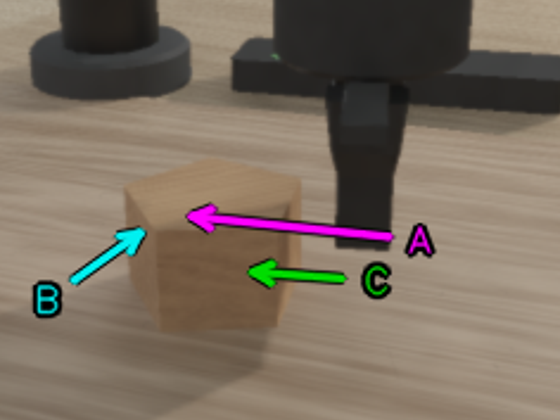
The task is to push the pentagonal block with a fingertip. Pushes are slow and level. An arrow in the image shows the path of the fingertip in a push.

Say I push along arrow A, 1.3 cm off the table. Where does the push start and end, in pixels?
From (389, 236) to (192, 216)

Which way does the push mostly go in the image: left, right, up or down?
left

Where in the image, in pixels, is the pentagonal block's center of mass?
(215, 242)

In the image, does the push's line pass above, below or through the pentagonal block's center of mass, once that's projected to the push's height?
Above it

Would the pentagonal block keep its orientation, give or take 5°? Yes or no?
No
